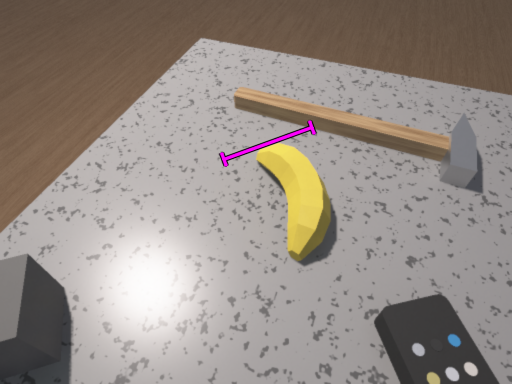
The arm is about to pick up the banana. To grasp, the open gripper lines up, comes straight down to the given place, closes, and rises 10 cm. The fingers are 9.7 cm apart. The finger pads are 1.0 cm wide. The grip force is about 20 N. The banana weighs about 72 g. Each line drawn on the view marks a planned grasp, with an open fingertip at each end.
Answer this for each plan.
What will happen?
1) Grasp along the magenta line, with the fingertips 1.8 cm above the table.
It slips out as the fingers close.
